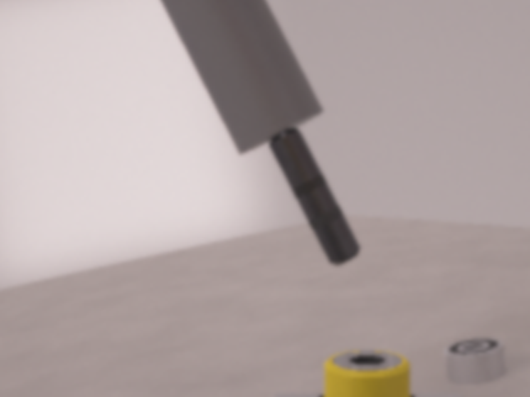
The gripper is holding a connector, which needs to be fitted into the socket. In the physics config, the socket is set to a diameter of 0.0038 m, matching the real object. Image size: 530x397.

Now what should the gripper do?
Tilt the connector's tail end 27° right, pivoting on its tip. Shift the connector 1.9 mm right and 0.9 mm to the near side. Then guide it straight in.

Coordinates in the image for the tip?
(347, 260)

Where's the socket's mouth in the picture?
(367, 360)

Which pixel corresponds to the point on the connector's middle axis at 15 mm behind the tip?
(277, 123)

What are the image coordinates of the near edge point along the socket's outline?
(367, 366)

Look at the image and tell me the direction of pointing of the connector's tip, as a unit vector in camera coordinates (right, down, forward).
[0.45, 0.87, 0.18]

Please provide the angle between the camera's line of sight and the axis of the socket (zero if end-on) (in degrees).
73

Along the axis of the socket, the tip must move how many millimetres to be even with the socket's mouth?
10.0 mm

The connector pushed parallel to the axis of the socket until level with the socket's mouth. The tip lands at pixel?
(348, 358)

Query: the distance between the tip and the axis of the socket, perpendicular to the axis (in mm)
2.1
